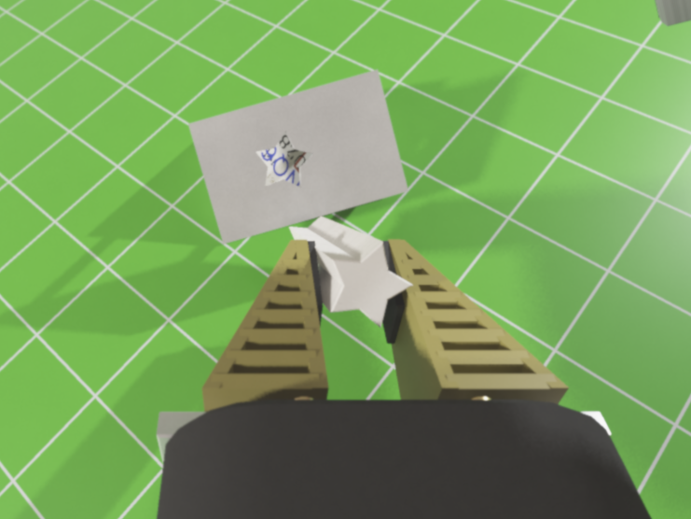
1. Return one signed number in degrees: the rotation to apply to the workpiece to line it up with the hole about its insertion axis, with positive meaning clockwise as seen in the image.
-15.9
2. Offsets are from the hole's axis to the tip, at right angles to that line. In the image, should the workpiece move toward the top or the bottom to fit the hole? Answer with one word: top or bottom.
top
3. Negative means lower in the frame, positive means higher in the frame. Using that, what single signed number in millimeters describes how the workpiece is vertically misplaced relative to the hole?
-31.5 mm
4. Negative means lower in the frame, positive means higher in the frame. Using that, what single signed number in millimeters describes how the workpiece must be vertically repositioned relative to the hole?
+31.5 mm
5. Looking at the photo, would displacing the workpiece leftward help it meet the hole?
Yes
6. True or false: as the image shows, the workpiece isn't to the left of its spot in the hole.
True
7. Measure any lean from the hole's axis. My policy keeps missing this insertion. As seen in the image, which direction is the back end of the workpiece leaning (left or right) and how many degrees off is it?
Right, 1.6 degrees
